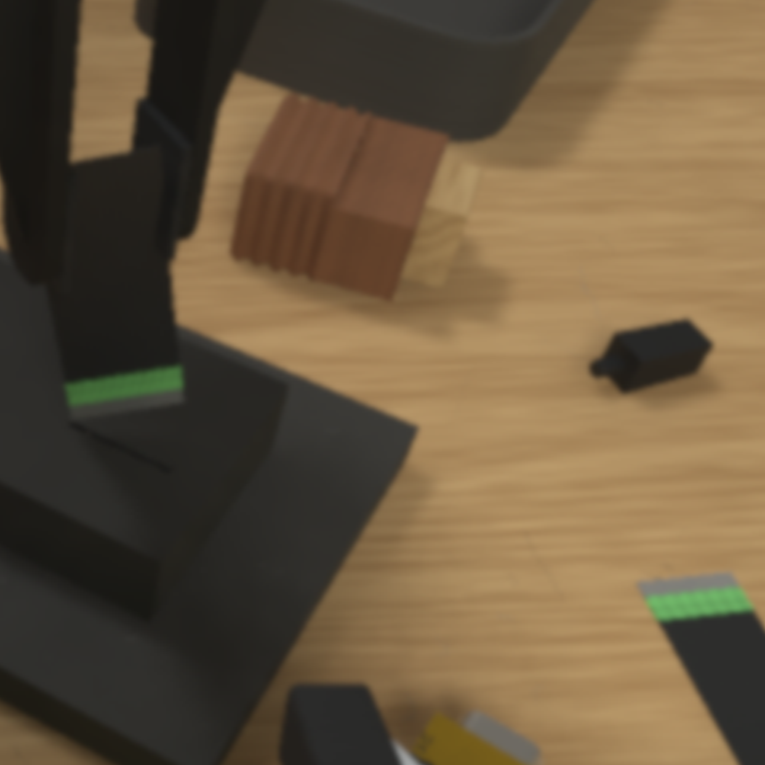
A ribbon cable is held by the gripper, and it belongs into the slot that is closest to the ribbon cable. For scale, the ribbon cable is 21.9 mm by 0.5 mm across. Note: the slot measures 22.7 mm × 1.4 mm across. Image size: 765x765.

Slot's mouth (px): (119, 445)
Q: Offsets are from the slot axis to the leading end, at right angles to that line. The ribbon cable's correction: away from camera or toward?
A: Toward the camera.
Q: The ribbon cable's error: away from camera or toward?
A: Away from the camera.
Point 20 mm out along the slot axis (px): (130, 370)
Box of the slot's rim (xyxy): [68, 420, 172, 471]
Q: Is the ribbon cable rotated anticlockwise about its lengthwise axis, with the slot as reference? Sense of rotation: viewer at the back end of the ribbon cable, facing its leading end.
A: Yes
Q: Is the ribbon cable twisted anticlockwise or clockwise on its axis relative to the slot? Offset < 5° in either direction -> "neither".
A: Anticlockwise
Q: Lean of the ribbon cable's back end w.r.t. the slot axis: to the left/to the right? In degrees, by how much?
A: 10.7° left
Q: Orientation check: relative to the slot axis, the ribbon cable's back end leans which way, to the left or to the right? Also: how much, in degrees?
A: 10.7° left
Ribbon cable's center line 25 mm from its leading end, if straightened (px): (141, 310)
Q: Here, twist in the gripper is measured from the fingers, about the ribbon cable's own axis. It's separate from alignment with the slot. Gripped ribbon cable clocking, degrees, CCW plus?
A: -24.0°
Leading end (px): (127, 409)
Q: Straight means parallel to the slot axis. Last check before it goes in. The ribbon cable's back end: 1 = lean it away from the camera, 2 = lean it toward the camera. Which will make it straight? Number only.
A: 1
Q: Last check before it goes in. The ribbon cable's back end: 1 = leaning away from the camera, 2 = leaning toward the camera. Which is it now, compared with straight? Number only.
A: 2
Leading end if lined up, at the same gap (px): (122, 426)
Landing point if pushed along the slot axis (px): (125, 428)
